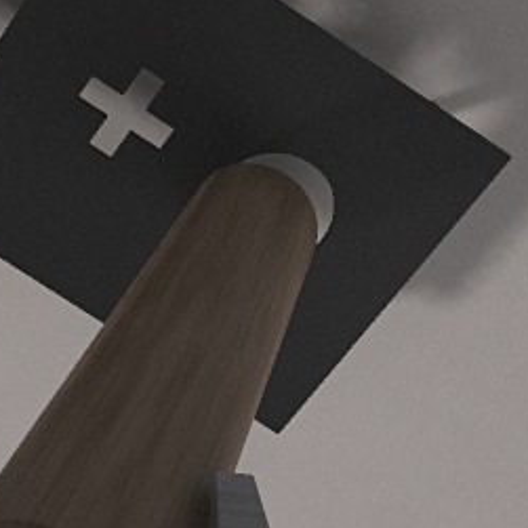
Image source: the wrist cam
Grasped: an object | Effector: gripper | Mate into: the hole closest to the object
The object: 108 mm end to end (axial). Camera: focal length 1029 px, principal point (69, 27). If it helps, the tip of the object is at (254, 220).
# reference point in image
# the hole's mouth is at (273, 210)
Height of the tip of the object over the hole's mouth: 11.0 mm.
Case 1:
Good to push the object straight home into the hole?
Not yet. Swing the object's rear end 16° right and 5° away from the camera, pivoting on its tip. Move the object 4 mm right and 4 mm away from the camera. Then slide it straight in.
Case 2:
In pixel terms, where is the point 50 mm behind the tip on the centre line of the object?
(188, 348)
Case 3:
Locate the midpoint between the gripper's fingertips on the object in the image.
(85, 500)
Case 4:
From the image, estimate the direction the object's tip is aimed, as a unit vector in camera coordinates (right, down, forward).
[0.36, -0.21, 0.91]
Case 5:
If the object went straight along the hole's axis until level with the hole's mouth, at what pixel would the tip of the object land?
(249, 198)
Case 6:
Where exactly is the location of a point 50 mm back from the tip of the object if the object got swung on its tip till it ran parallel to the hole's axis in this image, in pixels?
(288, 363)
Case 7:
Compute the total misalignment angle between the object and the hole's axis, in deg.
17°
